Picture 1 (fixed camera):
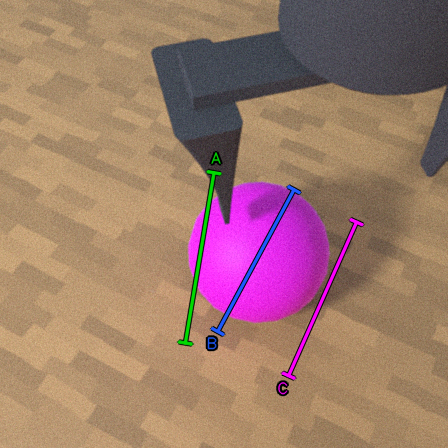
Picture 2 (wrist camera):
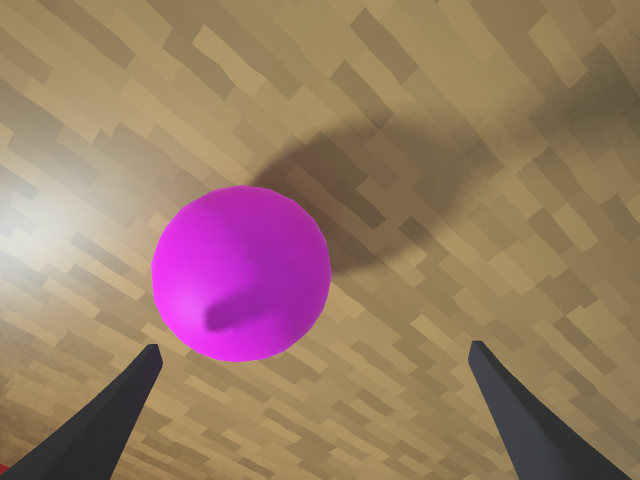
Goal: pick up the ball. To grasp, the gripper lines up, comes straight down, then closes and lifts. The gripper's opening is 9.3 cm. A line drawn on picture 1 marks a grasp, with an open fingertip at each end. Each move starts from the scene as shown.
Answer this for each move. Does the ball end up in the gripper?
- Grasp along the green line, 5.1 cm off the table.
No.
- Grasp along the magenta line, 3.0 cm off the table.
No.
